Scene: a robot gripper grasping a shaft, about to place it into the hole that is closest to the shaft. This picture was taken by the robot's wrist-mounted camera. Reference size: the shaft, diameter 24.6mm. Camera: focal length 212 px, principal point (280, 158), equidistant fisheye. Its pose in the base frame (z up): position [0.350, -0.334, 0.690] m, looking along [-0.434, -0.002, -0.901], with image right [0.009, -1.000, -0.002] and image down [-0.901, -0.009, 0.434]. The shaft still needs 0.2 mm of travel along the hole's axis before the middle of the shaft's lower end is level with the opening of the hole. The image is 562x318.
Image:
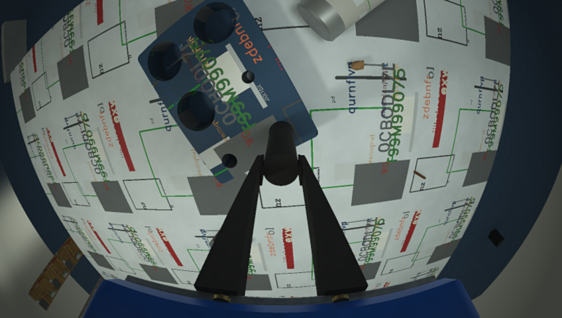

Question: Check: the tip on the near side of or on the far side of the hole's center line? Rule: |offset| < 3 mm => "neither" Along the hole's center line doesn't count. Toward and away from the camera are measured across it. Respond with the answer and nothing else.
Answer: neither

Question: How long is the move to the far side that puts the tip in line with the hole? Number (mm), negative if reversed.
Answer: 0.2

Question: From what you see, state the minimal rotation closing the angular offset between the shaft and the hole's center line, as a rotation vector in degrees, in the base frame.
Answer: [0, 0, 0]

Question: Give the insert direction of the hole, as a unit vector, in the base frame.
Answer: [0.00, 0.00, -1.00]

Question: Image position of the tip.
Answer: (281, 132)

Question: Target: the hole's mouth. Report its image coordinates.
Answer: (281, 133)

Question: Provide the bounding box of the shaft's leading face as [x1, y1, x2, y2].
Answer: [269, 121, 293, 144]

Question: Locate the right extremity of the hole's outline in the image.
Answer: (293, 133)

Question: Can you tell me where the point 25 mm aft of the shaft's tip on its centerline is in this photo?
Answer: (281, 141)

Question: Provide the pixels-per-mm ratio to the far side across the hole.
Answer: 0.9

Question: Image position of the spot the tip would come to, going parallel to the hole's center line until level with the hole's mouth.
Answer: (281, 132)

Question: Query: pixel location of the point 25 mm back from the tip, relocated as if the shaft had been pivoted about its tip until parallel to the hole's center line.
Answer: (281, 141)
